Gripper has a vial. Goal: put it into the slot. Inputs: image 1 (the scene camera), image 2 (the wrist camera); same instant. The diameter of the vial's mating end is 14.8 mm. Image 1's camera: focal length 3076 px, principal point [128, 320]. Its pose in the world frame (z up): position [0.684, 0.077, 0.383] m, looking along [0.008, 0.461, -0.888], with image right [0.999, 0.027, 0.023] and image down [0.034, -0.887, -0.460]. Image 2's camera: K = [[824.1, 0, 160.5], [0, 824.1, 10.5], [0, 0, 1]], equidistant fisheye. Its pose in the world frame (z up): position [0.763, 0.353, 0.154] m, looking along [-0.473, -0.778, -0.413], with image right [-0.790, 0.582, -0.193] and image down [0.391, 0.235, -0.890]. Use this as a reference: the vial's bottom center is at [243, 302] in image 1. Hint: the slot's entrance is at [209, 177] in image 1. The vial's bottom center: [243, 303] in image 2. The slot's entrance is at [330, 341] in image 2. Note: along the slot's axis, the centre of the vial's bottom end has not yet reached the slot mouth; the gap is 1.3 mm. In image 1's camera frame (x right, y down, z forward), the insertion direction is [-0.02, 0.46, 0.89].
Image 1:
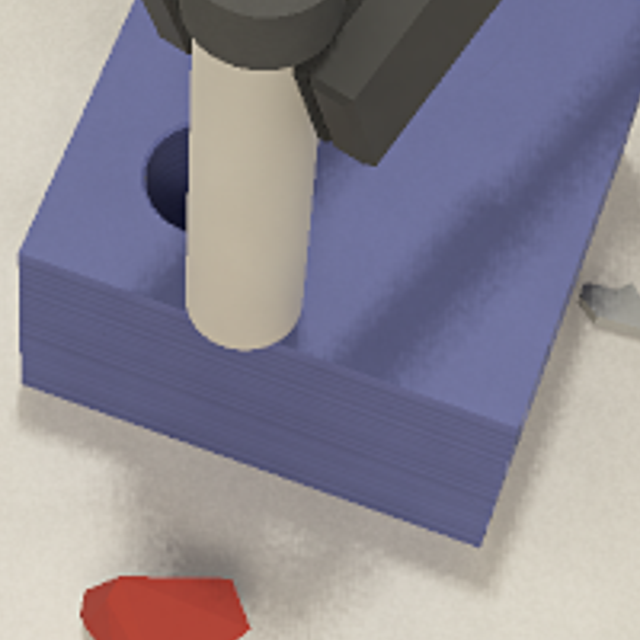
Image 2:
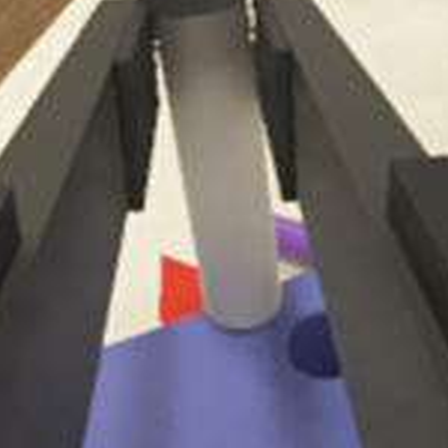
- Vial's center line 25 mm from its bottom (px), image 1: [249, 199]
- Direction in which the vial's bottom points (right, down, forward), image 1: [0.00, 0.48, 0.88]
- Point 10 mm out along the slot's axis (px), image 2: [326, 305]
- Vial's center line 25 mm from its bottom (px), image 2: [229, 205]
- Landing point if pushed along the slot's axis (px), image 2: [244, 308]
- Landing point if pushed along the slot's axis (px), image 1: [243, 306]
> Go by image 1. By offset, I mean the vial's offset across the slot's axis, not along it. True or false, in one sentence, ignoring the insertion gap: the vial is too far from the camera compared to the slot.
False, it is not too far from the camera.
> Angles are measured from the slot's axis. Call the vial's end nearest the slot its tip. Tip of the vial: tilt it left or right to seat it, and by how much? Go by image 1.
Left by 2°
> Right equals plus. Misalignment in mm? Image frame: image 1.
6.1 mm
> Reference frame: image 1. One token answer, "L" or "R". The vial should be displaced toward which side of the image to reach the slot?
L
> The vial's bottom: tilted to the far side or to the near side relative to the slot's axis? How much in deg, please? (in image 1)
1° to the near side
